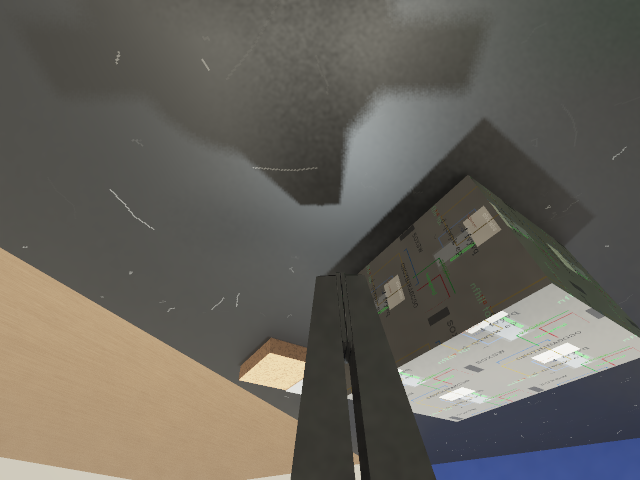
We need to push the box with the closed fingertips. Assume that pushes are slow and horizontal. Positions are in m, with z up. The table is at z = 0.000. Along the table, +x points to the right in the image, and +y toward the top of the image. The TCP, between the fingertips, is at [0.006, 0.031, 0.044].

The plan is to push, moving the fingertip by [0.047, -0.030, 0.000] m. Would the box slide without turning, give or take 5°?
Yes.

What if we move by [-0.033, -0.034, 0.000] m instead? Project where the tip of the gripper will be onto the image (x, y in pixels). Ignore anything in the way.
[265, 333]

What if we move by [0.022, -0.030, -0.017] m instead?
[377, 294]
